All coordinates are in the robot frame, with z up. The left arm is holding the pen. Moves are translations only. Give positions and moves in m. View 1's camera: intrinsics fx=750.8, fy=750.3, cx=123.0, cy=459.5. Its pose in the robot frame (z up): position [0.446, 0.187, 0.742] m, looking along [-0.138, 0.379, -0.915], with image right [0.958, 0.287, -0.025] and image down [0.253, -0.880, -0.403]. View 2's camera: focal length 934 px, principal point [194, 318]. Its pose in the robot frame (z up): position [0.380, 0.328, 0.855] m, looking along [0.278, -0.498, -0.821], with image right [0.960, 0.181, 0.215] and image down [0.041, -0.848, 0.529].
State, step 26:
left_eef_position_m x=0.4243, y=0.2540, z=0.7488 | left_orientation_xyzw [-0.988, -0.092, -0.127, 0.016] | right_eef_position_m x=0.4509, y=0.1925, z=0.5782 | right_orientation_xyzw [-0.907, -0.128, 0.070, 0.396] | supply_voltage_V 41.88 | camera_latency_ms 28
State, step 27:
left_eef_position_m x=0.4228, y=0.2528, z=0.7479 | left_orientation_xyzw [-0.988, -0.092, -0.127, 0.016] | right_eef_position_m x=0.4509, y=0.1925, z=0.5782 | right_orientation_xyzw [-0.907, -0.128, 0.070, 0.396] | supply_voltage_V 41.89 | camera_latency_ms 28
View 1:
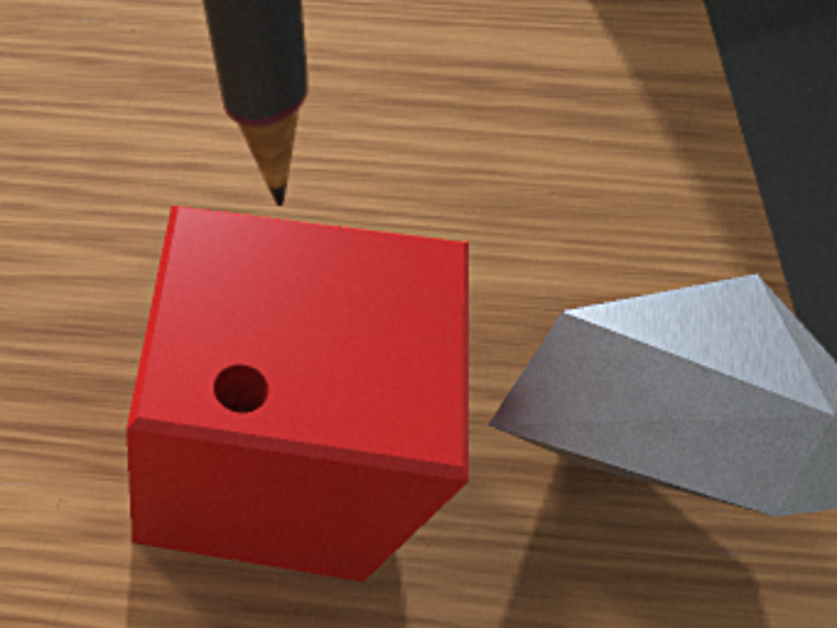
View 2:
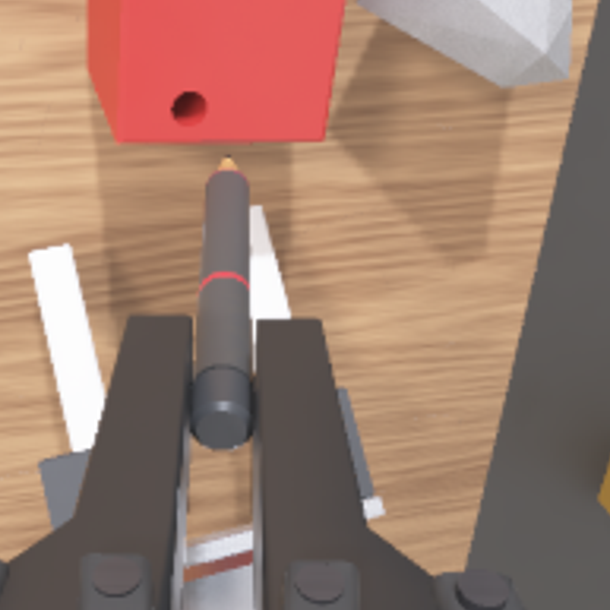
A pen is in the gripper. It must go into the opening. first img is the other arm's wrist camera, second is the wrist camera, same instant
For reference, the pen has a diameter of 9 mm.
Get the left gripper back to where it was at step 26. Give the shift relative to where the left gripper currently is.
x=0.0015, y=0.0012, z=0.0009

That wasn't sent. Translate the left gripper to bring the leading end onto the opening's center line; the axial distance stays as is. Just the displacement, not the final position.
x=0.0007, y=-0.0036, z=0.0000
